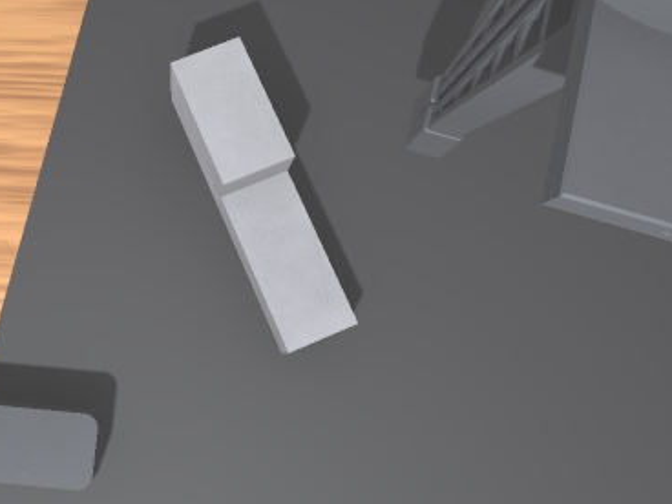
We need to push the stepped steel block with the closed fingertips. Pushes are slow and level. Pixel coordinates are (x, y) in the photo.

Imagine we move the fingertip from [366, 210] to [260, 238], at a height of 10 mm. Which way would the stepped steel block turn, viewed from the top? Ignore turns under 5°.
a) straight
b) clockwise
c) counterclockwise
b
